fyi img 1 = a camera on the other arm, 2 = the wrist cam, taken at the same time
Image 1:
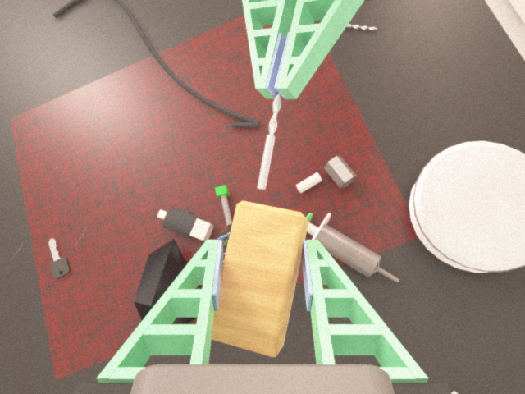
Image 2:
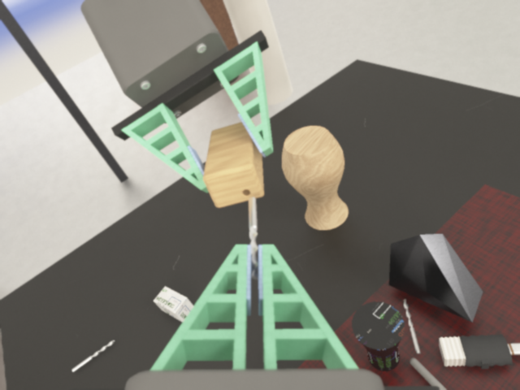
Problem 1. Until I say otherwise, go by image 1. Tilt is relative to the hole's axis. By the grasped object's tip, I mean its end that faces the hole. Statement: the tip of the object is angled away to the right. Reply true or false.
true
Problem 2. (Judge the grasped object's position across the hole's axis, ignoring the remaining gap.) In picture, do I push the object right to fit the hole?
Yes
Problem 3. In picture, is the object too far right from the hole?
No
